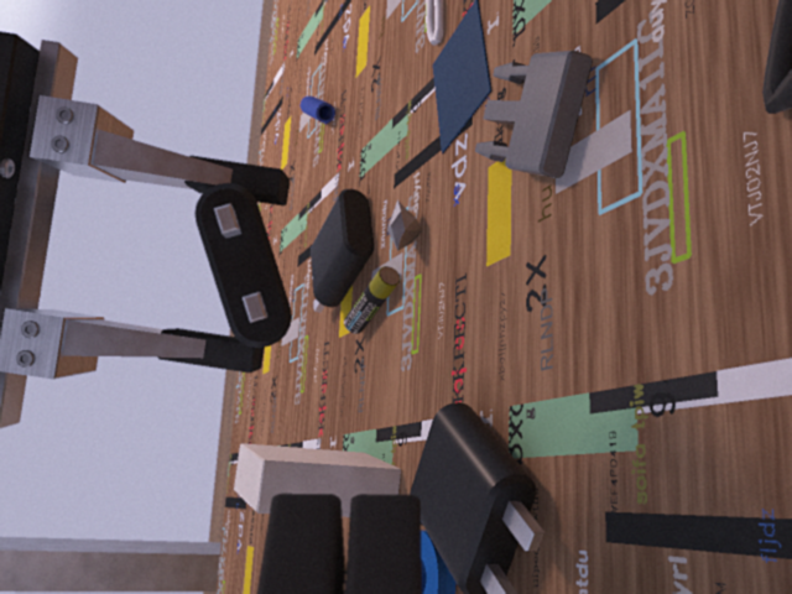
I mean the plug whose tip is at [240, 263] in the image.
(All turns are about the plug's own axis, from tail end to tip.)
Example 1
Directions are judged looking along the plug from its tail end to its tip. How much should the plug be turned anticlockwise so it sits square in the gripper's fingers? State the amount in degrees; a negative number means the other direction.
+26.1
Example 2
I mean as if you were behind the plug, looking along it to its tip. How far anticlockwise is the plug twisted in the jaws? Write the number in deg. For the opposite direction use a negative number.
-26.1
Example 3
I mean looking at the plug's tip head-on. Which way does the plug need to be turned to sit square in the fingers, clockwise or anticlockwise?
clockwise
